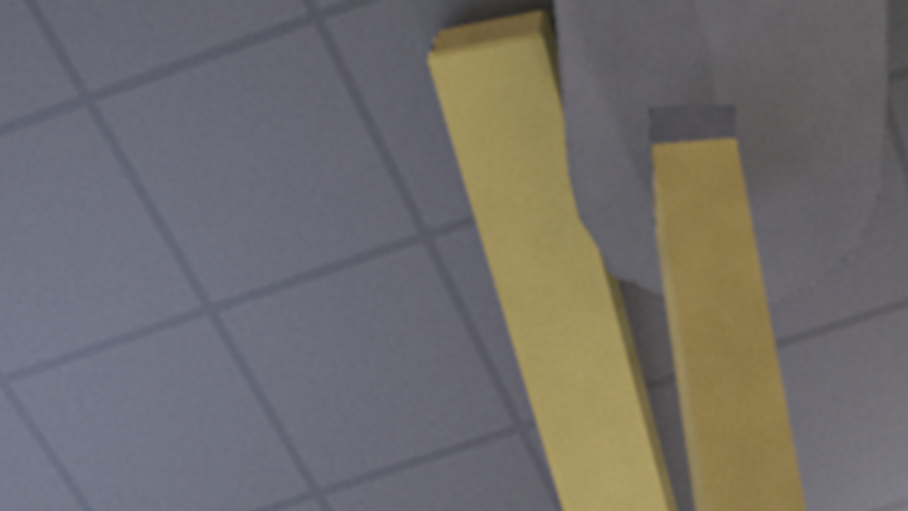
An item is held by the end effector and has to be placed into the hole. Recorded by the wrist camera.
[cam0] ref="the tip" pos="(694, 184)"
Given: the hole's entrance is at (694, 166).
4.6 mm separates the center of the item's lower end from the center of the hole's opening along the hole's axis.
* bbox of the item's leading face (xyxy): [656, 138, 730, 228]
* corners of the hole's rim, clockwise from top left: (649, 106), (735, 104), (737, 223), (655, 225)
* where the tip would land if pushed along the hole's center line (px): (694, 166)
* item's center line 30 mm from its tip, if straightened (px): (695, 324)
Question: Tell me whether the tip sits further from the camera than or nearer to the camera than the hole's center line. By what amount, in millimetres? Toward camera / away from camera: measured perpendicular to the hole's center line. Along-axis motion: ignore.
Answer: 0.0 mm
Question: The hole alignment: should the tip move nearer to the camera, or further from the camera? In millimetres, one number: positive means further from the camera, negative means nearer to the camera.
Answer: 0.0
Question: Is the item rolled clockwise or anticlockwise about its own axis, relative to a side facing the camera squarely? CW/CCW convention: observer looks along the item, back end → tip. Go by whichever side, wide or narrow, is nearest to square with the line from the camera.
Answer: clockwise
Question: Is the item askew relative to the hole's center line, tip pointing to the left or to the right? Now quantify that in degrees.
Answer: left, 6°
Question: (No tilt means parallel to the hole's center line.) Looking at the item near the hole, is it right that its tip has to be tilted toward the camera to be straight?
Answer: No
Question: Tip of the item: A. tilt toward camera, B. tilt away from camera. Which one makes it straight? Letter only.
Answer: B
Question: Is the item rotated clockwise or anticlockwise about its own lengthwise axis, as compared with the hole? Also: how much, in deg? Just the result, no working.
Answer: 0°
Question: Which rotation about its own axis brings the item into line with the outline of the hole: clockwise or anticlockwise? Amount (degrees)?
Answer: 0°
